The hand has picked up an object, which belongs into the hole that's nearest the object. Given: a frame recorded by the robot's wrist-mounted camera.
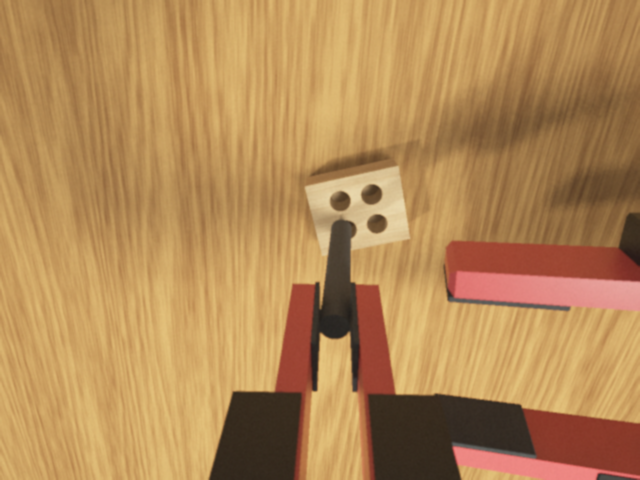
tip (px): [341, 228]
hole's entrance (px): [346, 230]
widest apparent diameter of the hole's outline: 21 px
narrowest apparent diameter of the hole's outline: 20 px
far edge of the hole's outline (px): [347, 239]
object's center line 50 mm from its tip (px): [337, 276]
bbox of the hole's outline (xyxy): [336, 220, 357, 239]
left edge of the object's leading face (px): [330, 229]
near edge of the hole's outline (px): [346, 220]
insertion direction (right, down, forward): [0.04, -0.39, 0.92]
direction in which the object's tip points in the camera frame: [0.08, -0.45, 0.89]
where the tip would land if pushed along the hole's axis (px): [341, 224]
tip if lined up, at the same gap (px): [347, 234]
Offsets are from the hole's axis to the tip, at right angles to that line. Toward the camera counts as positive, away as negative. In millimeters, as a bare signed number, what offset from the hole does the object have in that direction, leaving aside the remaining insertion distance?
4
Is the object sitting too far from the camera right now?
No
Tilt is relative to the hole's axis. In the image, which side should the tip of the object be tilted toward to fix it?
Left
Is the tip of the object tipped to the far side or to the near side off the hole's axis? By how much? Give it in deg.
near side, 4 degrees
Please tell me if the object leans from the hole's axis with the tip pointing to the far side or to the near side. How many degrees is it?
near side, 4 degrees
